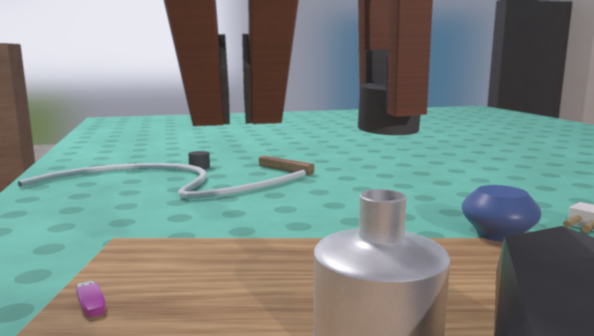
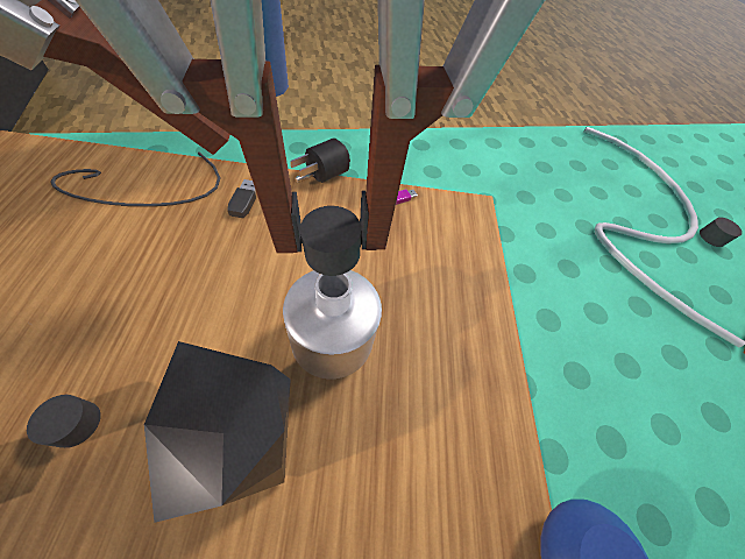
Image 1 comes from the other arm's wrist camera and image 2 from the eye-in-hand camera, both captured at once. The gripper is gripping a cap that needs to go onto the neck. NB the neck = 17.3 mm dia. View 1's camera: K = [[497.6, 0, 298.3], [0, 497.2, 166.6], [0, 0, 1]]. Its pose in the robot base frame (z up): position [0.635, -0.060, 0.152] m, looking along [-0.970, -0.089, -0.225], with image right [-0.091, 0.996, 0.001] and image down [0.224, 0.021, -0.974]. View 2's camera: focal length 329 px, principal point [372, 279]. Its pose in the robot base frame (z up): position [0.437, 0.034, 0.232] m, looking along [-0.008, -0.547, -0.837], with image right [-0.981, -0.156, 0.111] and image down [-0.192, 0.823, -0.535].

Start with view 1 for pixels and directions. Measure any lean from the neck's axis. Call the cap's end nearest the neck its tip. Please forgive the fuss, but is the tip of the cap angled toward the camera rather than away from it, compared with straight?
No
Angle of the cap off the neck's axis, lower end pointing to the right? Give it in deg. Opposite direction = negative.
-2
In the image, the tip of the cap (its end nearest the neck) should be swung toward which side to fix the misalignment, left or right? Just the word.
right
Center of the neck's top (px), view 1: [383, 195]
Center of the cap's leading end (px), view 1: [388, 129]
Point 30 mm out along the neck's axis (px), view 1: [386, 115]
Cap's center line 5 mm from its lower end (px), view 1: [389, 115]
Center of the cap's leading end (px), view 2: [332, 253]
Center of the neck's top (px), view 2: [333, 284]
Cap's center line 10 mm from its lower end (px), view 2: [331, 237]
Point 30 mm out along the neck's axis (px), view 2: [334, 243]
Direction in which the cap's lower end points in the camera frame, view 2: [-0.06, 0.52, 0.85]
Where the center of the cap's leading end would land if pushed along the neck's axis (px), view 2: [332, 285]
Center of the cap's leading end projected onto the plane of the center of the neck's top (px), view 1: [385, 195]
